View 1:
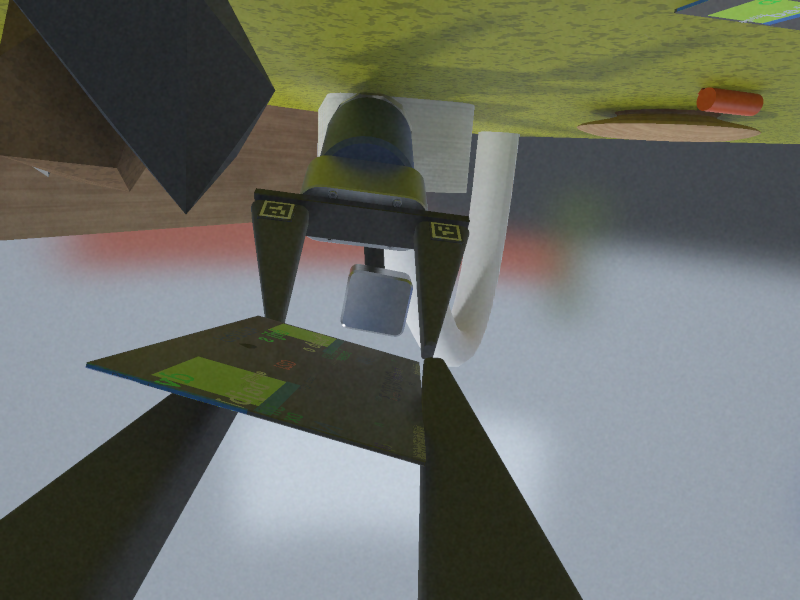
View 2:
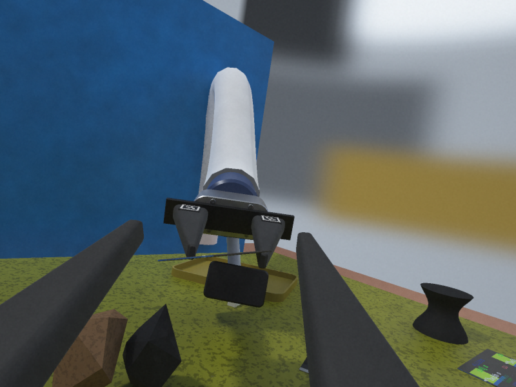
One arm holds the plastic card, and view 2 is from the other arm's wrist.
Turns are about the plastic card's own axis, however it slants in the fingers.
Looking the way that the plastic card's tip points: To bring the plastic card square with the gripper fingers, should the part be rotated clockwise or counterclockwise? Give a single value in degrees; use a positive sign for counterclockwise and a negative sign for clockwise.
12
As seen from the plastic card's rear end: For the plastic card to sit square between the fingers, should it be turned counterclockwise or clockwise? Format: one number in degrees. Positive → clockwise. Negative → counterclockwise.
-12
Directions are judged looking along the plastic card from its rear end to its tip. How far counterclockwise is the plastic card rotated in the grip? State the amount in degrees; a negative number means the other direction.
-12
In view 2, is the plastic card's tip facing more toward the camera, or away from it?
toward
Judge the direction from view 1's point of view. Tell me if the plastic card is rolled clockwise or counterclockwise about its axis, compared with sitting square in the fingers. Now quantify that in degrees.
clockwise, 12°
